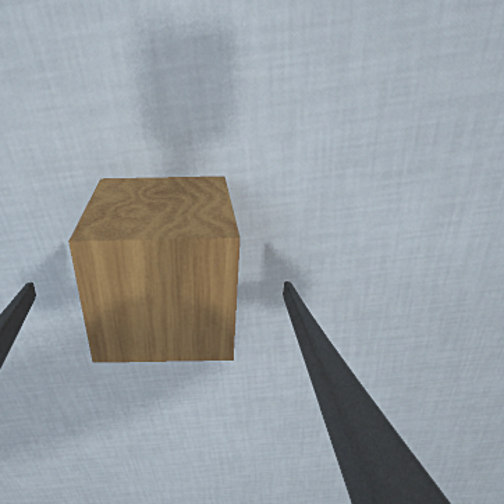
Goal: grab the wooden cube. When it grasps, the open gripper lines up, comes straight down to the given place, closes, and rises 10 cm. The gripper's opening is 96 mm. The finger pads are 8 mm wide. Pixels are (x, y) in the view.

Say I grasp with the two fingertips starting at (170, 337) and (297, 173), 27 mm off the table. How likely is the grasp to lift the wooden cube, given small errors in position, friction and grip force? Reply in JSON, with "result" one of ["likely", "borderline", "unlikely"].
{"result": "unlikely"}
